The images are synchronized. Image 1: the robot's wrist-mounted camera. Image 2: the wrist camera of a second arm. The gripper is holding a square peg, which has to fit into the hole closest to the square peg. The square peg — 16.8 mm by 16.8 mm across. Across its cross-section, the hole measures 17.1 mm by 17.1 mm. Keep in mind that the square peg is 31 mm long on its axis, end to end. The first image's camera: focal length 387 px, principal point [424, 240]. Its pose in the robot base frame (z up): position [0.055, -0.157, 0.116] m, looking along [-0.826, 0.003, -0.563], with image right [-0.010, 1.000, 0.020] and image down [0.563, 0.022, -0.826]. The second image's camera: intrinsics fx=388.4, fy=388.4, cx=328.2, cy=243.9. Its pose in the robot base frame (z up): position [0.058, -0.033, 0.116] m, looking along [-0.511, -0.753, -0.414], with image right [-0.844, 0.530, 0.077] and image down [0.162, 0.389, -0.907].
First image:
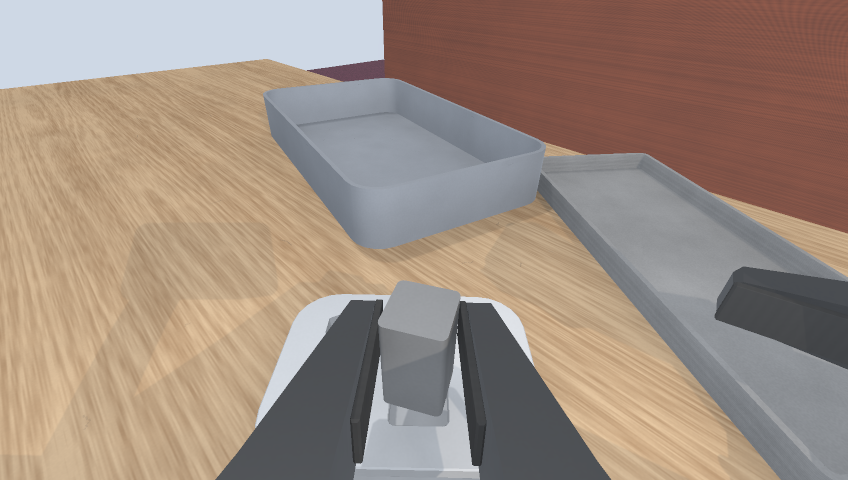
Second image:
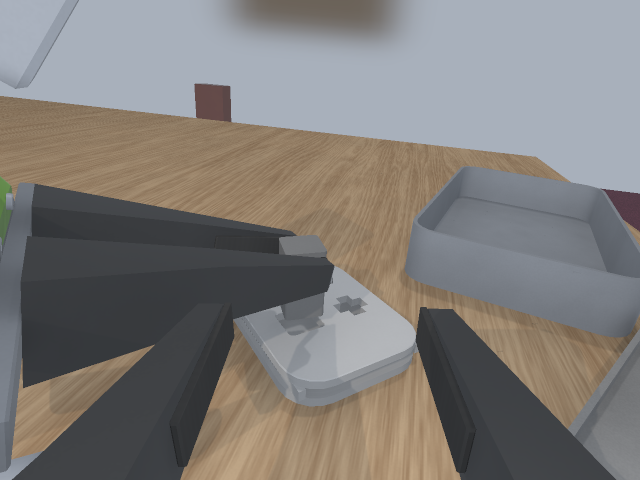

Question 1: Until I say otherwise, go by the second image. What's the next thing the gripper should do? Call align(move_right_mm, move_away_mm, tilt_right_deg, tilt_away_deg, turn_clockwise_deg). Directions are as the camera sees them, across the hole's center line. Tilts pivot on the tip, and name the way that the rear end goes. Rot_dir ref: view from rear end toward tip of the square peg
align(-0.1, 0.0, 1, 1, -15)
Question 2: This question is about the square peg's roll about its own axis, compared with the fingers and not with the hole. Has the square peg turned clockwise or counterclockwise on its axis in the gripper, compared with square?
Clockwise
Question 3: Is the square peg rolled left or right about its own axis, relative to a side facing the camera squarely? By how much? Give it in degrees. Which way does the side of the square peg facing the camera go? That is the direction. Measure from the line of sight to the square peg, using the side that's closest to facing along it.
Right, 14 degrees
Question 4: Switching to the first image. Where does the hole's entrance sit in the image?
[419, 397]
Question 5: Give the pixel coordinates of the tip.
[419, 383]
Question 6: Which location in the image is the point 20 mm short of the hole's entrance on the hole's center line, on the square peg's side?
[419, 353]
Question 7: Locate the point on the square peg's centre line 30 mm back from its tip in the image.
[420, 309]
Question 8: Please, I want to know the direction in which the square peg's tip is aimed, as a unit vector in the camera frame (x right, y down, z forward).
[-0.02, 0.81, 0.58]
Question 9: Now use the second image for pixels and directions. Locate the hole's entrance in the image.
[299, 320]
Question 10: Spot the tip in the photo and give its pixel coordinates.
[300, 307]
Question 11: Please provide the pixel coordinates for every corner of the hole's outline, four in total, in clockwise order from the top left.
[273, 314], [307, 305], [326, 325], [291, 336]
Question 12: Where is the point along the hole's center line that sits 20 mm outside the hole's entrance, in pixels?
[301, 281]
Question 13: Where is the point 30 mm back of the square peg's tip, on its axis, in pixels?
[302, 245]
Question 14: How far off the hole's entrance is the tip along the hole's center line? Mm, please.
6.8 mm
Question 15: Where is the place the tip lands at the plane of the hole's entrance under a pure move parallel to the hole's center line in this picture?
[299, 320]
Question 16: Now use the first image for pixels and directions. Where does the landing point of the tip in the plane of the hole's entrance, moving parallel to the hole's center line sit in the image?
[419, 397]
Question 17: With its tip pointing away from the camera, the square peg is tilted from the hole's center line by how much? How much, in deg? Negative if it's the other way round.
1
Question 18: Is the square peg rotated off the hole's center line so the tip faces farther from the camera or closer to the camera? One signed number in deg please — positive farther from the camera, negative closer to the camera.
1
